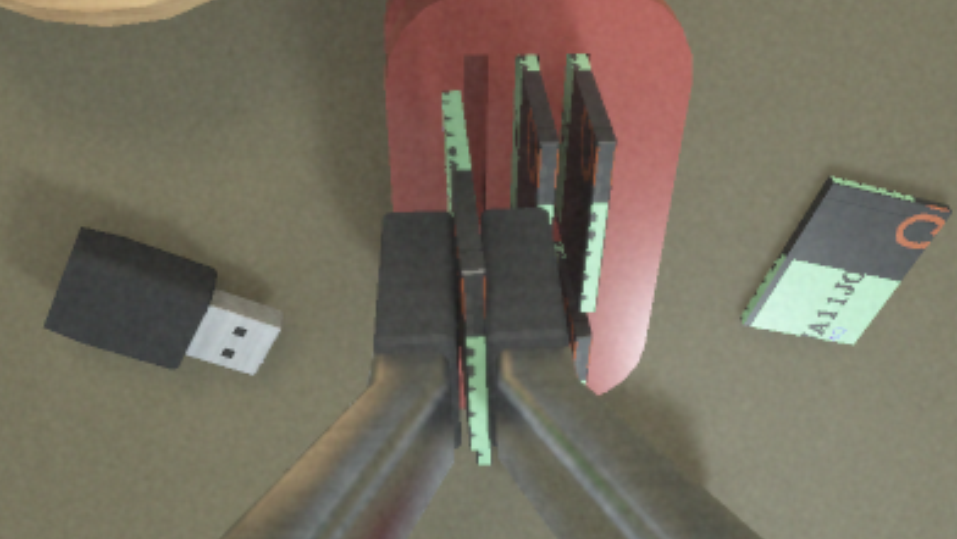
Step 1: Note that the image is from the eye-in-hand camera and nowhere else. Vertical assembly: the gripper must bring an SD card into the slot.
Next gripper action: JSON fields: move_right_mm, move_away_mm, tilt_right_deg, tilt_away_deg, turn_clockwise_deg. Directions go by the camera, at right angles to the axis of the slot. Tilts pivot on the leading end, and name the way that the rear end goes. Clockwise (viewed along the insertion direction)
{"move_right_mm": 3.0, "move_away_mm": 0.3, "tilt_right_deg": 0, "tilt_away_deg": 0, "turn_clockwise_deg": 2}
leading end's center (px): (455, 180)
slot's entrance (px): (475, 146)
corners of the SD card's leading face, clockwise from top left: (441, 90), (460, 89), (467, 257), (450, 258)
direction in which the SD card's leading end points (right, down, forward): [-0.13, -0.67, 0.73]
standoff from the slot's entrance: 7.6 mm
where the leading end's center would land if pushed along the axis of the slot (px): (451, 146)
